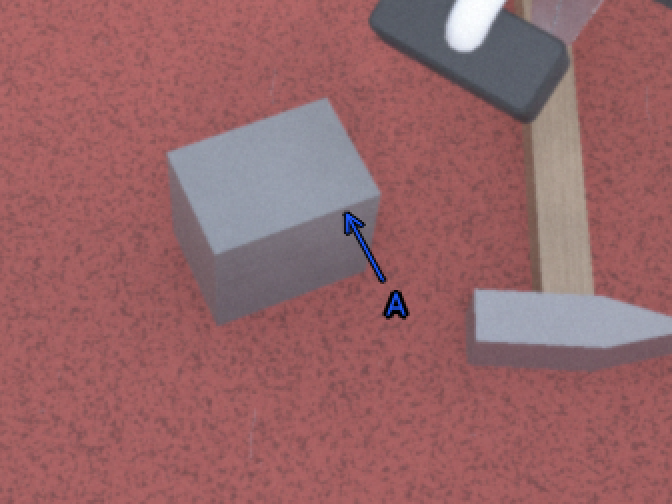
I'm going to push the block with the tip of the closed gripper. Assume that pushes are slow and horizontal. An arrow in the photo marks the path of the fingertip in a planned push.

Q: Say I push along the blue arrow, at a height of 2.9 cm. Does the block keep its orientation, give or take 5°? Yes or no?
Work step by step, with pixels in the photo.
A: The push goes from (382, 280) to (347, 214).
In the photo, it goes mostly up.
The center of mass is at (270, 214). Projected to the push's height, it's at (270, 223).
The push's line passes right of the center of mass.
Pushing up, right of the center of mass, turns it counterclockwise.
Answer: No
